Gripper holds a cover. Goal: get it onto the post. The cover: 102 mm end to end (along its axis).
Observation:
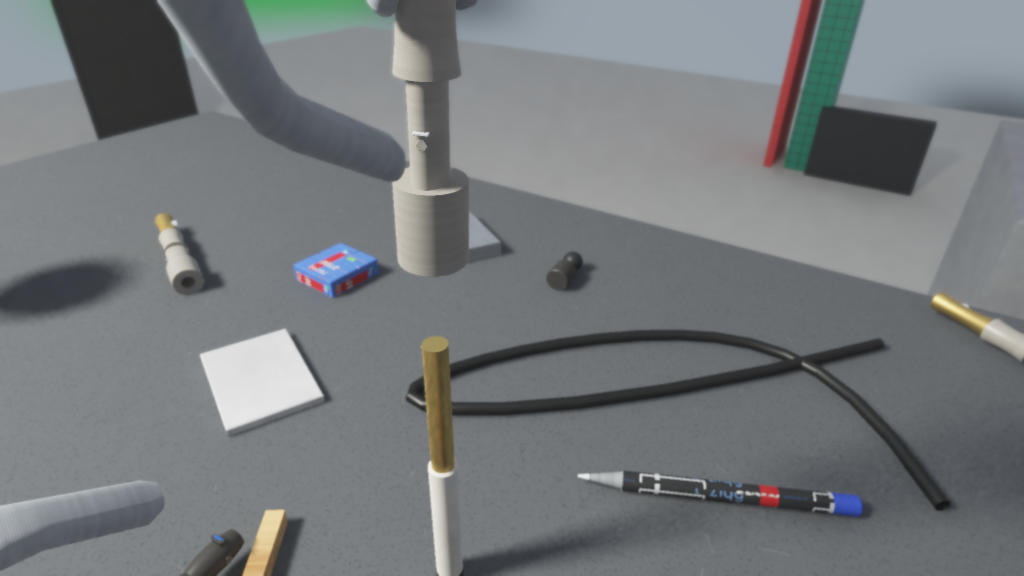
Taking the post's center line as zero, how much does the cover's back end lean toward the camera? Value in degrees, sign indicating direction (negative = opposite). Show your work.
Leading end at (433, 258)
50 mm back along its center line: (426, 52)
If it were straight, that would be at (420, 51)
The difference has a component of 1.7 px toward the camera
At about 0.97 px/mm, that's 1.7 / 0.97 = 1.8 mm
Its back end leans asin(1.8 / 50) = 2° that way, so its leading end points away from the camera
Final answer: 2
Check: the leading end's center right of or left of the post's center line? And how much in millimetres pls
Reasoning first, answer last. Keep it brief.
Leading end at (433, 258), post at (435, 344)
Gap along the axis ≈ 28.1 mm
Pushed straight on, it lands at (439, 348)
Its miss has a component of 3.9 px right
Scale that way ≈ 3.64 px/mm
Offset = 3.9 / 3.64 = 1.1 mm
Final answer: Right, 1.1 mm
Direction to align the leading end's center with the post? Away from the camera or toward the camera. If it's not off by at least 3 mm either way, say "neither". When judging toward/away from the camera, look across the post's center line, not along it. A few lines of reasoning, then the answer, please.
Leading end at (433, 258), post at (435, 344)
Gap along the axis ≈ 28.1 mm
Pushed straight on, it lands at (439, 348)
Its miss has a component of 4.3 px toward the camera
Scale that way ≈ 2.16 px/mm
Offset = 4.3 / 2.16 = 2.0 mm
Final answer: neither
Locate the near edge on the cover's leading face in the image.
(434, 277)
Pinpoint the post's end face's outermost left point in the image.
(421, 345)
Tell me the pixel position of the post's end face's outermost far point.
(434, 336)
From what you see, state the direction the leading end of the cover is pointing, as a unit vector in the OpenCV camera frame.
[-0.05, 0.84, 0.55]
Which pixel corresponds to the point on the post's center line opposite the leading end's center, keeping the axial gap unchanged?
(429, 255)
